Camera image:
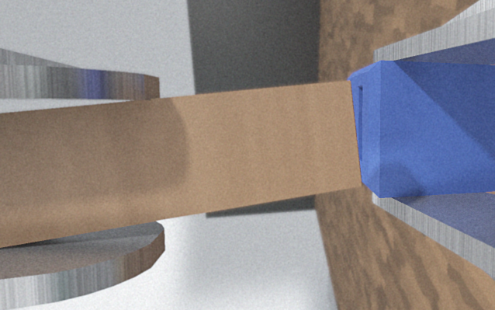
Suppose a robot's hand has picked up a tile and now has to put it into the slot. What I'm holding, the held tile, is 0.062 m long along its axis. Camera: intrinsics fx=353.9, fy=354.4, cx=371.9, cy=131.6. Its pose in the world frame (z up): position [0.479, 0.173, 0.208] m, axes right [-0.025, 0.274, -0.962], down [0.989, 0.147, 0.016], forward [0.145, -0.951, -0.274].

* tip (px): (354, 132)
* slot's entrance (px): (359, 123)
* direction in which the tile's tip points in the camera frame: [0.96, -0.13, 0.24]
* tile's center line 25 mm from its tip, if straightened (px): (211, 134)
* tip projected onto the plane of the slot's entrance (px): (391, 132)
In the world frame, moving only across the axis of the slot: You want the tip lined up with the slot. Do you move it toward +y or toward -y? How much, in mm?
-y, 28.8 mm
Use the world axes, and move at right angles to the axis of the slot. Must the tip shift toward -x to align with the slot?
no
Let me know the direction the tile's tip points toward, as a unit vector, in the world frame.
[-0.11, 0.01, -0.99]
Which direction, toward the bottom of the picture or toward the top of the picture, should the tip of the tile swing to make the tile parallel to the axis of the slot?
down
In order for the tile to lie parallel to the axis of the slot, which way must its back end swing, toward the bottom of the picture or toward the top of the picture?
up
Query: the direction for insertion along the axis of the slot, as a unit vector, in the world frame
[0.00, 0.03, -1.00]
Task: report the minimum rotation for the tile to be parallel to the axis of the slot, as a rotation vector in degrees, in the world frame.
[1, -7, 0]
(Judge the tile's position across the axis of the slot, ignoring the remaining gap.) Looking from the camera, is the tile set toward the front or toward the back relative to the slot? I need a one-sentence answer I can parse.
It is set toward the front.
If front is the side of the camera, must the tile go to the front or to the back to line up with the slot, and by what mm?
To the back, 28.8 mm.
